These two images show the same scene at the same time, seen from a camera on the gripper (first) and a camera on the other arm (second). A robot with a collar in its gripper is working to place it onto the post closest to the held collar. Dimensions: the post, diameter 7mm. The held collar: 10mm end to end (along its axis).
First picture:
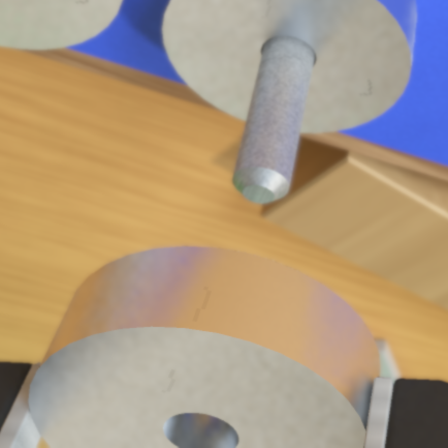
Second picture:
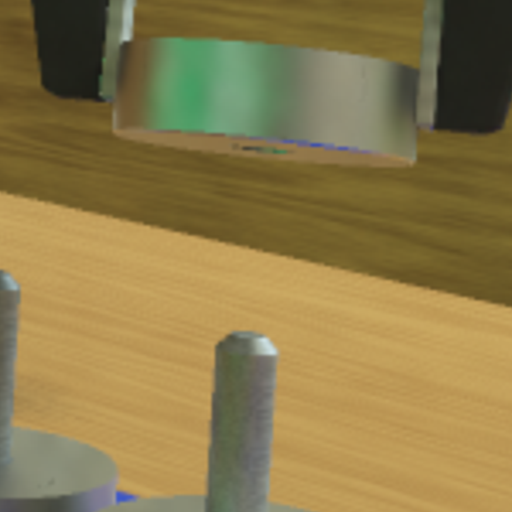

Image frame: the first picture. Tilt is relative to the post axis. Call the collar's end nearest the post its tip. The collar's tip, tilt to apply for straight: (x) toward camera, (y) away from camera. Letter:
x
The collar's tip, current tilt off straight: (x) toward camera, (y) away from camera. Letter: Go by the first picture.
y
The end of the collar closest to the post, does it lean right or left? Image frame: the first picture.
It leans right.
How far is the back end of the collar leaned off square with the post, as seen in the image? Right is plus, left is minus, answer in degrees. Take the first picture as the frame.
-3.9°
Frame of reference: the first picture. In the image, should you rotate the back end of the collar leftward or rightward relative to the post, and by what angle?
Rightward, 3.9°
